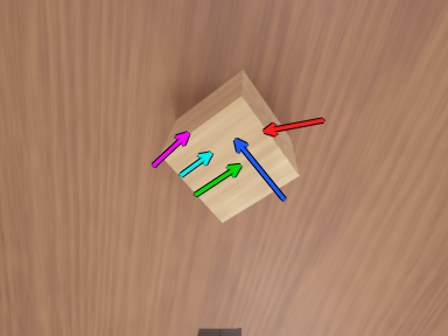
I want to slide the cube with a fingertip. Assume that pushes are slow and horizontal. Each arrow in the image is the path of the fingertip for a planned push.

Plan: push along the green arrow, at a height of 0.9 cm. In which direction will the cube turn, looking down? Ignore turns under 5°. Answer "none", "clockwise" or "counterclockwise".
counterclockwise

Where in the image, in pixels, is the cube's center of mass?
(232, 145)
